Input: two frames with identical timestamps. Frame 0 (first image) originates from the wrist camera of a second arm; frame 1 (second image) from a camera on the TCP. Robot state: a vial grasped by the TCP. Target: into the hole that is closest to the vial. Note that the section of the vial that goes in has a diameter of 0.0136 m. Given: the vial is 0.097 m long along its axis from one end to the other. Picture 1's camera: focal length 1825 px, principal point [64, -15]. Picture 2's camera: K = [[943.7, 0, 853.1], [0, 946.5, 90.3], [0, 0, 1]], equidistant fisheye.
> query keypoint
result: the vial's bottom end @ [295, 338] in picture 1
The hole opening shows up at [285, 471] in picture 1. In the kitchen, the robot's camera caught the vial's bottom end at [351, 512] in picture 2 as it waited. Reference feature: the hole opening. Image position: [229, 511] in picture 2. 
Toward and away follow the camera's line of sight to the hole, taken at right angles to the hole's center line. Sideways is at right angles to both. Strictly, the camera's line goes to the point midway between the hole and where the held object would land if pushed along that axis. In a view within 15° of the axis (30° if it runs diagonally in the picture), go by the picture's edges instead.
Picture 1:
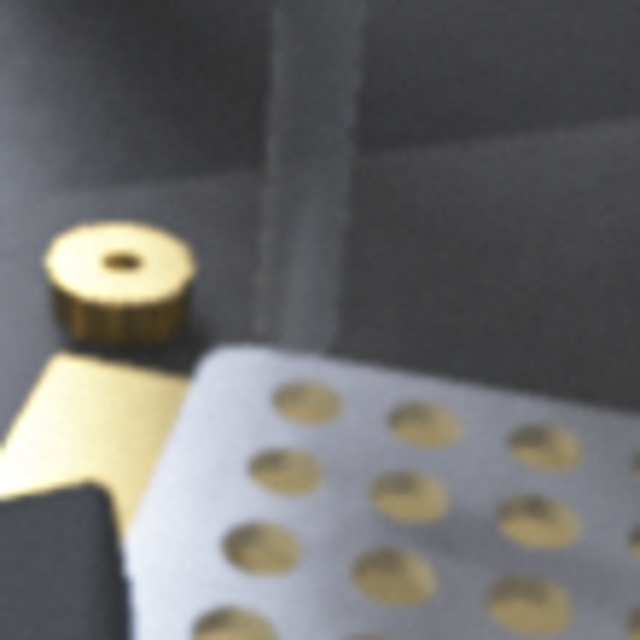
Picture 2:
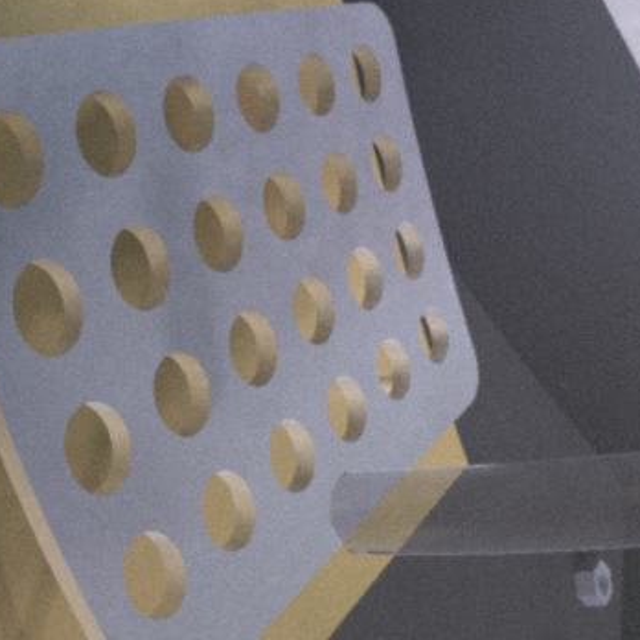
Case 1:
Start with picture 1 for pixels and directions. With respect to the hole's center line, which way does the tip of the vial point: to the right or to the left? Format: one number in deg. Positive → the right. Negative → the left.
0

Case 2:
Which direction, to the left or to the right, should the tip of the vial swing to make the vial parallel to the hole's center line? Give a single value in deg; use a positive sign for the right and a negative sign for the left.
0

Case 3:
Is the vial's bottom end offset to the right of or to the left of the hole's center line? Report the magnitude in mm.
0.0 mm
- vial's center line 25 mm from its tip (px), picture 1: [305, 212]
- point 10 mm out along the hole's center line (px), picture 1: [289, 424]
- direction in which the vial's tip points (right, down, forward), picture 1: [-0.02, 0.93, 0.38]
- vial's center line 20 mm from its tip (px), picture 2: [455, 510]
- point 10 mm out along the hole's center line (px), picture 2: [270, 512]
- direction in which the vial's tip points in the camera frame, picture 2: [-0.98, 0.19, 0.05]
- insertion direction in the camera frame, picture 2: [-0.98, 0.19, 0.05]
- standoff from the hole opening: 28.0 mm
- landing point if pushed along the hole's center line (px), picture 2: [229, 510]
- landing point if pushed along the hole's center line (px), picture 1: [285, 471]

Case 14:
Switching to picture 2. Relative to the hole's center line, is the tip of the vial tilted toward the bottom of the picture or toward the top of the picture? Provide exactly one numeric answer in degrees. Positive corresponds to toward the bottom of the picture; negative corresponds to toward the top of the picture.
0
